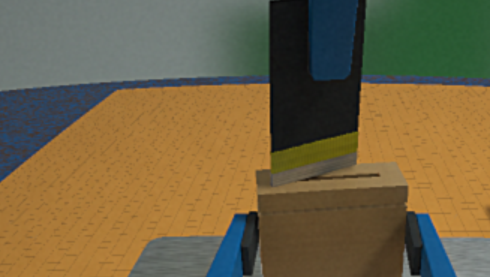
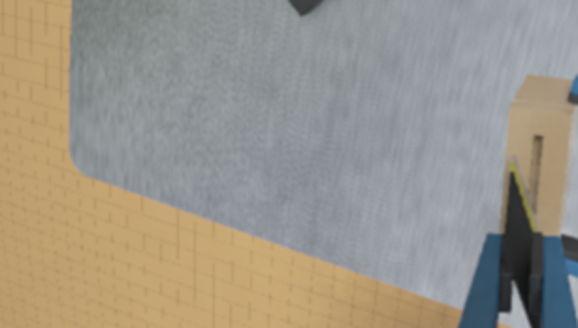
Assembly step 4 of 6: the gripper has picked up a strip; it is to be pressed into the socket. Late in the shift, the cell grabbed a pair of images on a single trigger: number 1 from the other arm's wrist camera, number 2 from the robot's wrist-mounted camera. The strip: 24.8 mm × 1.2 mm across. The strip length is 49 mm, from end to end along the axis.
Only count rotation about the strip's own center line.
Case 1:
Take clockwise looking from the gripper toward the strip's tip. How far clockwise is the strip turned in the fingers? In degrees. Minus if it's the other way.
-19

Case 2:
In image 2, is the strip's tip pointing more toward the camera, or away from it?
away

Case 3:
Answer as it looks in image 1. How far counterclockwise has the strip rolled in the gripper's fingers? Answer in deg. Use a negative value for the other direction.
19

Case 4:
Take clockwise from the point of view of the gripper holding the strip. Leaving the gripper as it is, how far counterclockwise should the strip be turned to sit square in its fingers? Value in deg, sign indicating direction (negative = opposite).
-19
